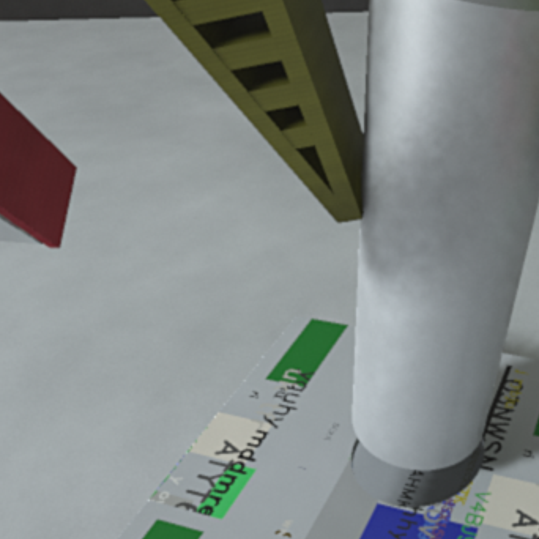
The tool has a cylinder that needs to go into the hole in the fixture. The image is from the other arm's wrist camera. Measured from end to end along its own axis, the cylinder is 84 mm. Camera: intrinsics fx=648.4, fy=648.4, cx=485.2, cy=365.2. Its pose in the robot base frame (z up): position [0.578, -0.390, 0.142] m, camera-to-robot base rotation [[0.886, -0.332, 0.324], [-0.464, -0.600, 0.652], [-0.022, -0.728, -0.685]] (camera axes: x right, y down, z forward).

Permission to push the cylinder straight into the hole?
No. Swing the cylinder's tail end 11° to the left, pivoting on its leading end. Shift the cylinder 0.8 mm to the left and 2.0 mm toward the viewer. Then guide it straight in.

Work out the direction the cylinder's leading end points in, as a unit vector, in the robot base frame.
[-0.18, 0.06, -0.98]

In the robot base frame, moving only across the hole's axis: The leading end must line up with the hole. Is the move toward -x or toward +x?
-x

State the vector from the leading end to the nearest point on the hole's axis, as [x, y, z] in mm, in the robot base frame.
[-1.4, -1.7, 0.0]

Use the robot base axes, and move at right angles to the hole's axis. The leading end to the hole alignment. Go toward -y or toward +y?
-y
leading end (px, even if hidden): (418, 424)
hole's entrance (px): (418, 451)
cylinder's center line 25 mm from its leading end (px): (431, 332)
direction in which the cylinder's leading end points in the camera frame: [-0.16, 0.73, 0.66]
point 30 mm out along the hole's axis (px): (402, 345)
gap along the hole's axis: 6.1 mm
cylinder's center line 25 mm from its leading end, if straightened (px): (405, 333)
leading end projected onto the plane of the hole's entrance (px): (420, 443)
